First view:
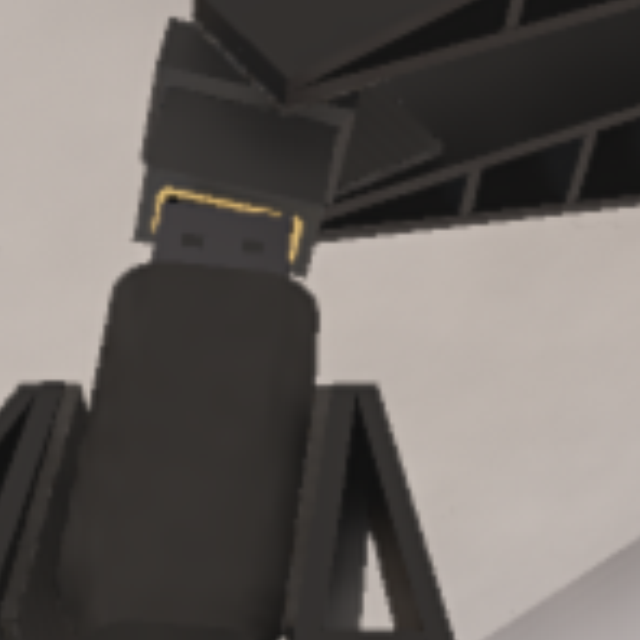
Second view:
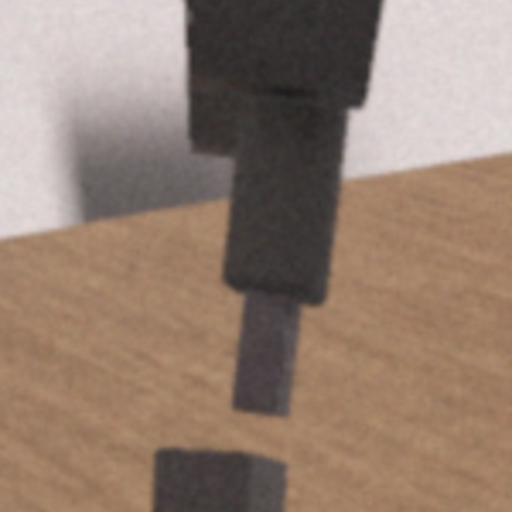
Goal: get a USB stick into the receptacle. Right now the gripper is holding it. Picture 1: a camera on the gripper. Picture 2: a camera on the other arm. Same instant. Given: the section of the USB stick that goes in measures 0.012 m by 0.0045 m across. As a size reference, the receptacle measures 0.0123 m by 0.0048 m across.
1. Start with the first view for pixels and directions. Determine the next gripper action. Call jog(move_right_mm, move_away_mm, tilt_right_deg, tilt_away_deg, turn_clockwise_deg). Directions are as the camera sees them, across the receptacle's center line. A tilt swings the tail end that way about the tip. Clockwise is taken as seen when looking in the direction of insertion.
jog(0.1, 3.4, -3, 4, 6)

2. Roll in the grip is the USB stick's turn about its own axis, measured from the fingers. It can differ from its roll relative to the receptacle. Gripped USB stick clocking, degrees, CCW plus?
-10°

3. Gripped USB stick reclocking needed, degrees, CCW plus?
+10°
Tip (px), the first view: [225, 226]
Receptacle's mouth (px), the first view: [227, 226]
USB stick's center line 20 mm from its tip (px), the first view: [208, 366]
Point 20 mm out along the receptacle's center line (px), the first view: [196, 371]
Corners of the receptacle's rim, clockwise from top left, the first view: [166, 192], [296, 221], [286, 258], [159, 230]
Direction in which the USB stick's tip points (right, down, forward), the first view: [-0.07, -0.63, 0.77]
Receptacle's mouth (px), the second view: [225, 454]
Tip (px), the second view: [260, 414]
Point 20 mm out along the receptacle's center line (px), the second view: [236, 255]
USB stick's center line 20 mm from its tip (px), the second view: [284, 214]
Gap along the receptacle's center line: 4.2 mm
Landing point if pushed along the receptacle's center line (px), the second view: [258, 456]
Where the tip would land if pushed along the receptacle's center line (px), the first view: [231, 198]
